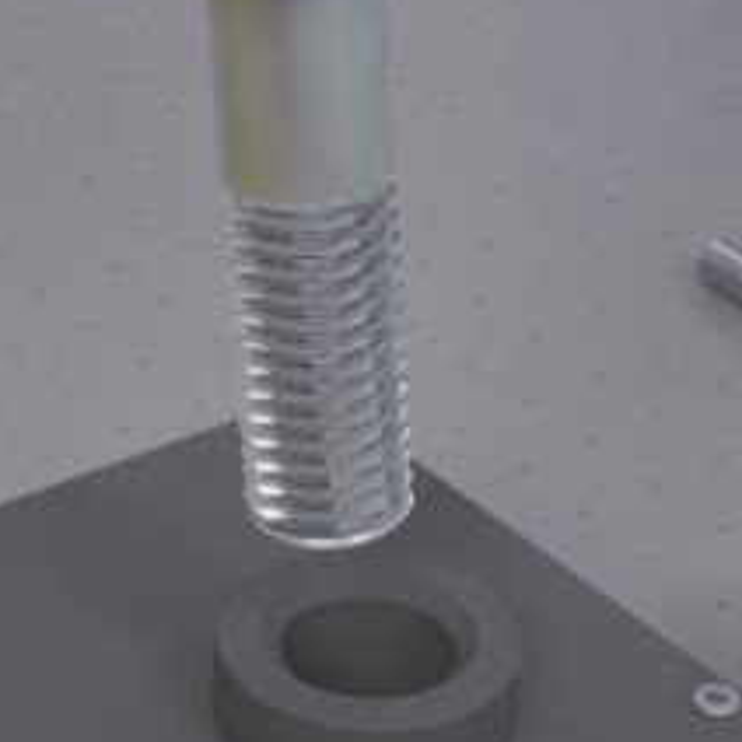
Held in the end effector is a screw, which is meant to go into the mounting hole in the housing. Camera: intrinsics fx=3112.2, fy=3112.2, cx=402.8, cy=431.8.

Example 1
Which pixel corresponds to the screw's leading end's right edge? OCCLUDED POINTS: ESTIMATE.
(406, 505)
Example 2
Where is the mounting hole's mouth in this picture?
(369, 633)
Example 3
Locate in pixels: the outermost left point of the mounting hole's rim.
(279, 627)
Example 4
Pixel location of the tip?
(329, 507)
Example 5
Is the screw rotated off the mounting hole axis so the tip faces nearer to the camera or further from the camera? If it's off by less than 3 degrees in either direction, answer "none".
none
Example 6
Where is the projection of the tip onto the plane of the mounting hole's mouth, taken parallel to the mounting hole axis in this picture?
(323, 629)
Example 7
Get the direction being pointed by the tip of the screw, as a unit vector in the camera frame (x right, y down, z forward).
[0.04, 0.84, 0.54]
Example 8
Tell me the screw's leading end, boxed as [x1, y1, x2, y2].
[253, 465, 406, 551]
